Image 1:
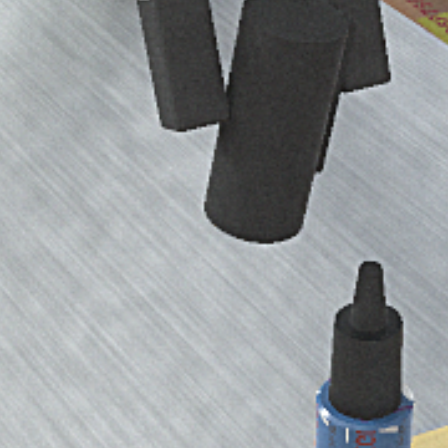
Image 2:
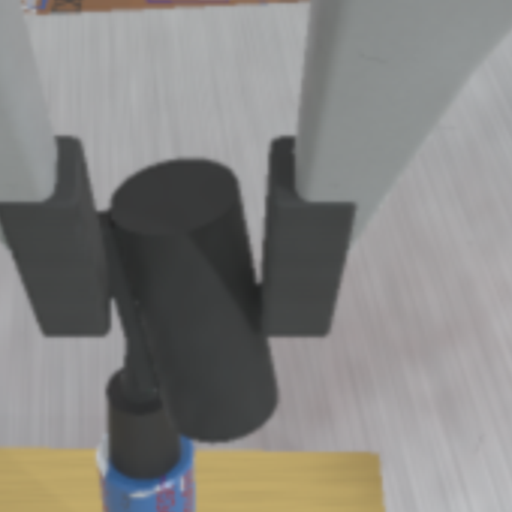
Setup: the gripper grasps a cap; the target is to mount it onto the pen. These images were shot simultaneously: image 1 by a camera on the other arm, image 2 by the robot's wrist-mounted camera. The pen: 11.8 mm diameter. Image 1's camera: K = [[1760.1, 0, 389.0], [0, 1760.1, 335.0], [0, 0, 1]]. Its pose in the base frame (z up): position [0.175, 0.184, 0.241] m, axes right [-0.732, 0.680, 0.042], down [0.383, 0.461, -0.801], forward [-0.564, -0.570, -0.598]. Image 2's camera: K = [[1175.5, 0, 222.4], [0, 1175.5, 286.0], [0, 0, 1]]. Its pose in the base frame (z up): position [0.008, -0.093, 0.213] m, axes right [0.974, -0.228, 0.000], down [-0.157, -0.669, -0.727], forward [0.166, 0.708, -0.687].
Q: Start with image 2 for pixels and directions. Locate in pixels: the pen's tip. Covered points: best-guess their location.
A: (137, 342)
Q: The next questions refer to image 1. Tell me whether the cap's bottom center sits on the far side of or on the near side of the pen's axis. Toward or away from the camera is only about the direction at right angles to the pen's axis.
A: far side
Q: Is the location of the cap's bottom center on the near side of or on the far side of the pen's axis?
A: far side
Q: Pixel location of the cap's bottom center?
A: (253, 216)
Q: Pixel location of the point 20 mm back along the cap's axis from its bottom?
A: (277, 102)
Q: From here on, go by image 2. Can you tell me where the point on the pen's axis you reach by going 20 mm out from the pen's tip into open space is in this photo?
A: (130, 238)
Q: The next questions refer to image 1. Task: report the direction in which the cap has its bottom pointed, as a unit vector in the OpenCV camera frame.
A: [-0.22, 0.79, 0.57]
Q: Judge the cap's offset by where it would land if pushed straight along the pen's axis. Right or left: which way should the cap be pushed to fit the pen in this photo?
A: It should be pushed to the right.
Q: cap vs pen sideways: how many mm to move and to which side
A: 18 mm, right
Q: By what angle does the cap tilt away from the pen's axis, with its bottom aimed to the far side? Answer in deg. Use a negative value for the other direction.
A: -1
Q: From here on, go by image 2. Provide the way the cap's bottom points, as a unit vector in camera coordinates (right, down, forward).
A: [0.16, 0.77, 0.62]
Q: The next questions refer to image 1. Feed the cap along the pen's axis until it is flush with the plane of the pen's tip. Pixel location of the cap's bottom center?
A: (253, 237)
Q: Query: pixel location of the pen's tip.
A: (370, 267)
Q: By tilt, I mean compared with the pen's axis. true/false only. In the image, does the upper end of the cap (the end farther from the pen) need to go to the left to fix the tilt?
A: true
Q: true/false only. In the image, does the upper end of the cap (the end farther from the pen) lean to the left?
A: false
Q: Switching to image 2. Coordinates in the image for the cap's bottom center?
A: (222, 402)
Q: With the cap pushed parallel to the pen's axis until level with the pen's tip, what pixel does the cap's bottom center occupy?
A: (222, 421)
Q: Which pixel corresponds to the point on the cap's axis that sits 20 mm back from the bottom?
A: (195, 288)
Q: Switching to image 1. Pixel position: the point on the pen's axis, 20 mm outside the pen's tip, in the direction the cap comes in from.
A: (375, 153)
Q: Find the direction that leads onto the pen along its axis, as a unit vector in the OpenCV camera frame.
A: [-0.04, 0.80, 0.60]
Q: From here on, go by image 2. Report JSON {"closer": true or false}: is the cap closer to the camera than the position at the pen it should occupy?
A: {"closer": true}
